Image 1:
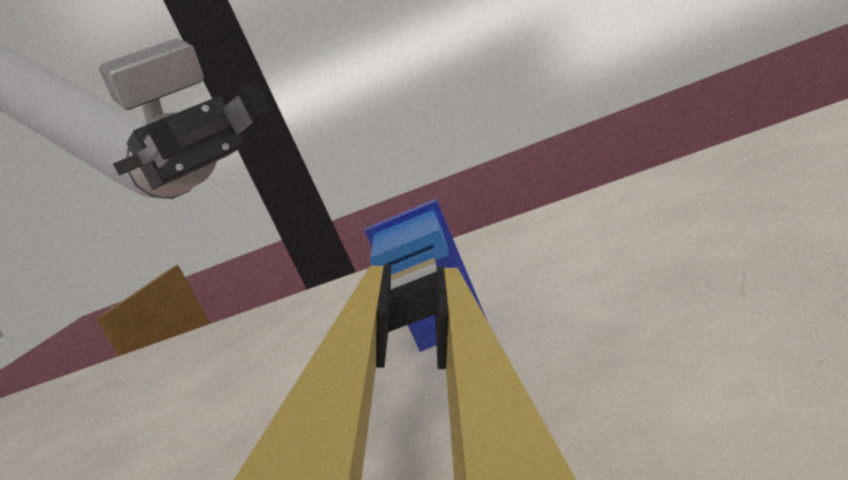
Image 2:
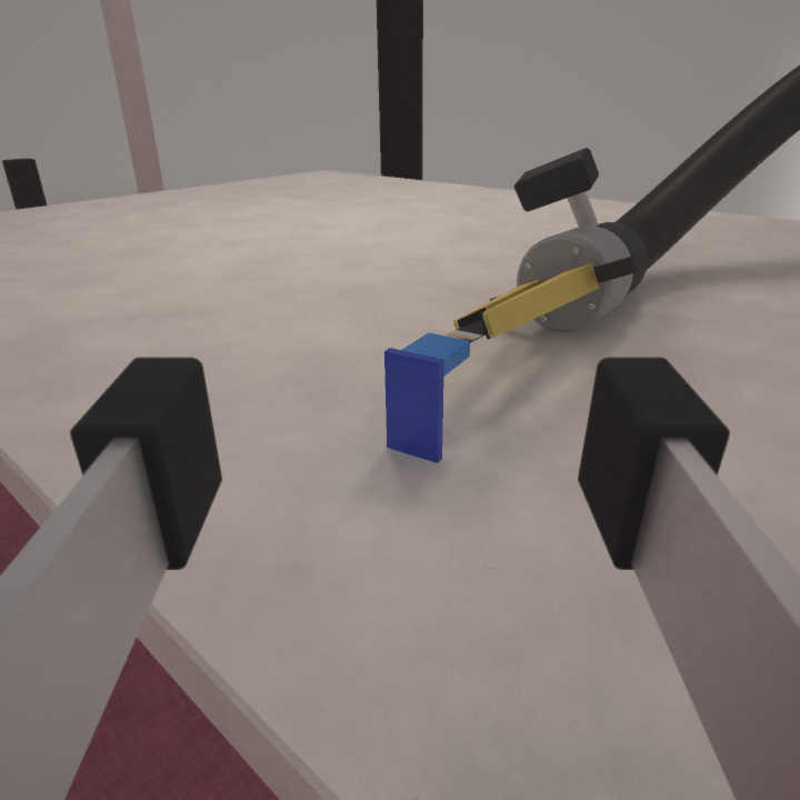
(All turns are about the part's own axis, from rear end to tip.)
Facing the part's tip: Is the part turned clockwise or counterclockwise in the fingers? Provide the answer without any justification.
clockwise
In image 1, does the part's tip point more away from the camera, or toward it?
away
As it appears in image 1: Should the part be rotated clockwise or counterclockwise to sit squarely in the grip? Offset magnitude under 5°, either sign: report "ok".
clockwise
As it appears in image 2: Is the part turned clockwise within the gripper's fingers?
yes
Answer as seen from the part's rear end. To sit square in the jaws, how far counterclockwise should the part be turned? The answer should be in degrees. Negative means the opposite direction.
-24
